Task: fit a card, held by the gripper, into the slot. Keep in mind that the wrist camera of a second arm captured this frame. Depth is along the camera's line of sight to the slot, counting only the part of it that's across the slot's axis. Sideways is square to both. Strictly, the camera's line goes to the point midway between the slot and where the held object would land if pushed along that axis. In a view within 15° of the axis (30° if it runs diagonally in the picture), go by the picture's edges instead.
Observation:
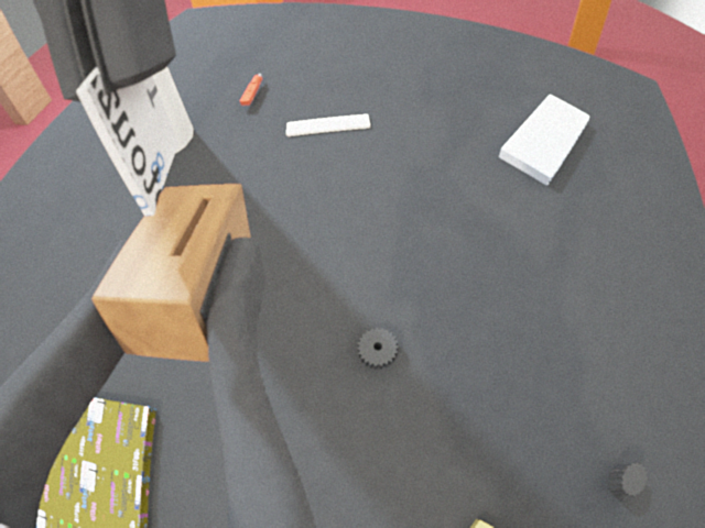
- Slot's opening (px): [192, 222]
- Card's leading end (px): [163, 176]
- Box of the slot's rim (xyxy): [170, 196, 211, 255]
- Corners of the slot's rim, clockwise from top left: [203, 196], [211, 196], [180, 255], [170, 255]
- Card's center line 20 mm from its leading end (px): [130, 106]
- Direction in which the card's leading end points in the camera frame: [0.01, 0.55, 0.84]
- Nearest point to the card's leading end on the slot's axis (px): [181, 178]
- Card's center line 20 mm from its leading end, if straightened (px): [143, 94]
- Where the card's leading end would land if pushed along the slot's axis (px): [175, 220]
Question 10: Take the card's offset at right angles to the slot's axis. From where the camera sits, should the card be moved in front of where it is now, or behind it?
in front
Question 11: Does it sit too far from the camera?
Yes.
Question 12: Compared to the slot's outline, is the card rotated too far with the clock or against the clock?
against
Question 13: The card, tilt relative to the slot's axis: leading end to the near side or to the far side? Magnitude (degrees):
Far side, 13 degrees
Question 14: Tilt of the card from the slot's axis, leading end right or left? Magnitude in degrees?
Right, 9 degrees
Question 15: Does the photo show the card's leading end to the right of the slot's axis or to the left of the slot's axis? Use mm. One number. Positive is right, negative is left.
-4.0
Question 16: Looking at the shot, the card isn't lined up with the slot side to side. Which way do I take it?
Right
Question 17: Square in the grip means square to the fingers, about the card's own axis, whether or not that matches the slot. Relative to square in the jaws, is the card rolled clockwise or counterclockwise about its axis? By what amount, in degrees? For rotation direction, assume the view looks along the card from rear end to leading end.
Counterclockwise, 3 degrees
